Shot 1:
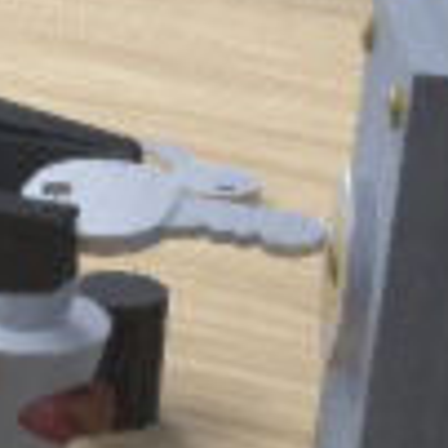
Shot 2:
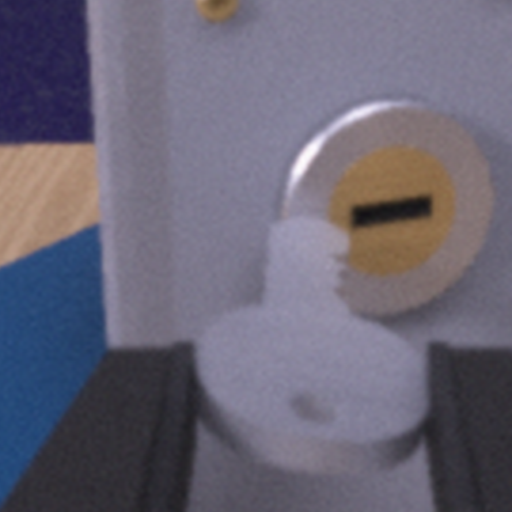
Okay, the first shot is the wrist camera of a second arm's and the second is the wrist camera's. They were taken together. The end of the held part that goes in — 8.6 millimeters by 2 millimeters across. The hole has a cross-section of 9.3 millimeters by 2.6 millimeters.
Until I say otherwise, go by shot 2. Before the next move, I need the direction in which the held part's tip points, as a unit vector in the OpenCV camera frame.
[0.00, -0.22, 0.97]

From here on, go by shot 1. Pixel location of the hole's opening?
(333, 268)

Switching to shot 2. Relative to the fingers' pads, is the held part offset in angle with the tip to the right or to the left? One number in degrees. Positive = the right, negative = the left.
0.0

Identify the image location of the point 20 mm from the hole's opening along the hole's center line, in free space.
(467, 292)

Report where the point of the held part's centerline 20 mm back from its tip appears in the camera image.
(311, 325)

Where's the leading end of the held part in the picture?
(311, 226)

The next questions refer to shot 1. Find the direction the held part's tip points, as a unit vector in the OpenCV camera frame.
[0.97, 0.17, -0.17]

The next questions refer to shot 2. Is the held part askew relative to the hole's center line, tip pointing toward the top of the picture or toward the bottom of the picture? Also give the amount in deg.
2.6° up

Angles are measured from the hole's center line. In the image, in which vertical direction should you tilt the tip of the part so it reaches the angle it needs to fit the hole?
Down

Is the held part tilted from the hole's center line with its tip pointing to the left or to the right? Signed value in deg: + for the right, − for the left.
+17.0

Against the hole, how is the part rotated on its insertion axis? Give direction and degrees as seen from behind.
Clockwise 10.2°

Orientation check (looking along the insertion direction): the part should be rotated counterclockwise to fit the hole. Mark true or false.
True

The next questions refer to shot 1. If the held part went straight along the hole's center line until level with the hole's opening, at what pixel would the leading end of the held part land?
(327, 242)

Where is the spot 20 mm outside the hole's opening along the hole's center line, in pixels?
(166, 254)

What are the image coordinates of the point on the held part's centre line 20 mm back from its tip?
(170, 217)

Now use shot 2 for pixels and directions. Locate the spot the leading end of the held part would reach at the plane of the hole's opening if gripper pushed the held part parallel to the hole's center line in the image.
(309, 224)

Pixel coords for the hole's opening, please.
(392, 211)

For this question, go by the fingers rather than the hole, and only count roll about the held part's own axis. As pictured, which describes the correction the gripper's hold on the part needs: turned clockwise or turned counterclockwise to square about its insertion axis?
It needs to be turned counterclockwise.

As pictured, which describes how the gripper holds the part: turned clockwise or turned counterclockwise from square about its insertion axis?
It's held turned clockwise from square.

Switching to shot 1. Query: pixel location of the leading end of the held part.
(323, 241)
